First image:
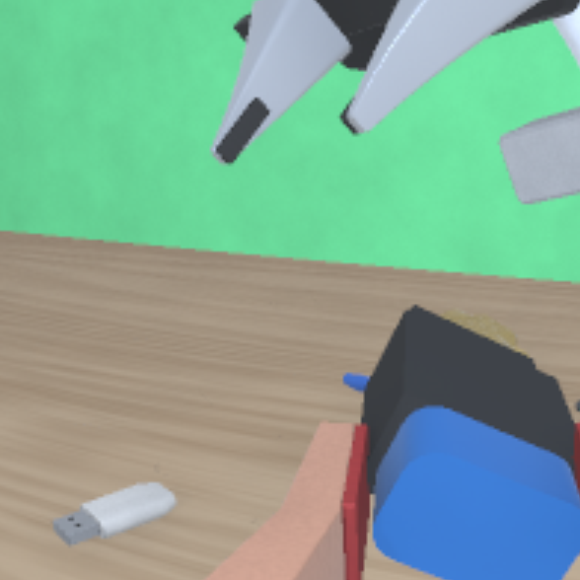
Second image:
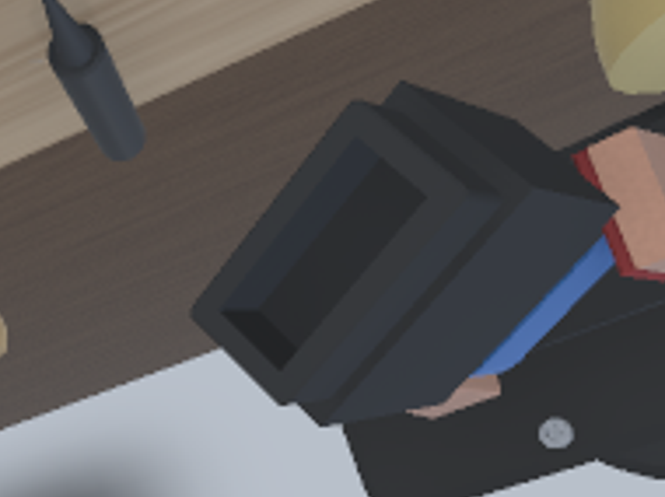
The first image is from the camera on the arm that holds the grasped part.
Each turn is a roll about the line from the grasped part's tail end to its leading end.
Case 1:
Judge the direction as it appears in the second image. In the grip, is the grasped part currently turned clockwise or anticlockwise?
Anticlockwise

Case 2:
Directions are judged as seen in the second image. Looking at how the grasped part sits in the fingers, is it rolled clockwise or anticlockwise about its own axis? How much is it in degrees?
26° anticlockwise

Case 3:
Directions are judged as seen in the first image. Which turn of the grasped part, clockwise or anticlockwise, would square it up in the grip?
Anticlockwise

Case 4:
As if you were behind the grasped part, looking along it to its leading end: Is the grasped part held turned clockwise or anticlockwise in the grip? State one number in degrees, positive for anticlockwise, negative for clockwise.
-26
